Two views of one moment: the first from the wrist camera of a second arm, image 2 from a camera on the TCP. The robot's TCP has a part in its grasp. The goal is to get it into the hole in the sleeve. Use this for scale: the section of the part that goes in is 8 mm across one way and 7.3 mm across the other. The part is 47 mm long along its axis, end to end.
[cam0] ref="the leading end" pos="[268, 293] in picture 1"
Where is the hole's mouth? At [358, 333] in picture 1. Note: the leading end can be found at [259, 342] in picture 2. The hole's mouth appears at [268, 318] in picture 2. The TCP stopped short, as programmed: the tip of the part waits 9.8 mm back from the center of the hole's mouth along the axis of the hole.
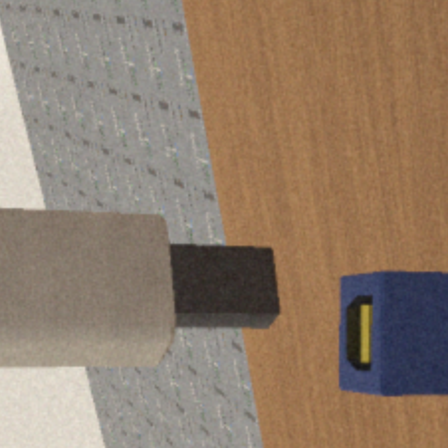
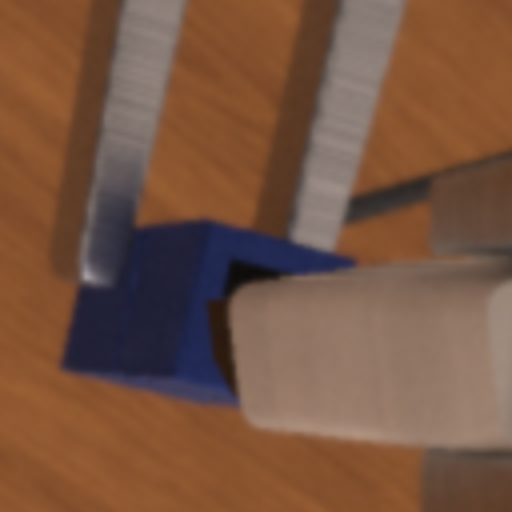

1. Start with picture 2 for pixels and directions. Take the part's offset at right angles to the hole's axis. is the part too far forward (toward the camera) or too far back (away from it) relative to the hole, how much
too far forward, 5 mm
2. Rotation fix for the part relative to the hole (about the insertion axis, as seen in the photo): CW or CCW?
CW
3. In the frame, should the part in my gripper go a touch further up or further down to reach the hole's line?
up
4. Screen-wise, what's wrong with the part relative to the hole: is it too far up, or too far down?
It's too far down on the screen.
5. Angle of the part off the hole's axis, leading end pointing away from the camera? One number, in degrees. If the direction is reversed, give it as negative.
0
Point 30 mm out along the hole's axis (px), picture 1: [90, 332]
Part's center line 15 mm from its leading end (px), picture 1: [135, 290]
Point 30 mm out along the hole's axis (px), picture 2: [451, 318]
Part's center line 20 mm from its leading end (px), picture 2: [382, 345]
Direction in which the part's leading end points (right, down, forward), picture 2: [-0.34, -0.03, 0.94]
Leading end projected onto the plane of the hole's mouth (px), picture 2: [209, 340]
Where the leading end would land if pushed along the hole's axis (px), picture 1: [349, 294]
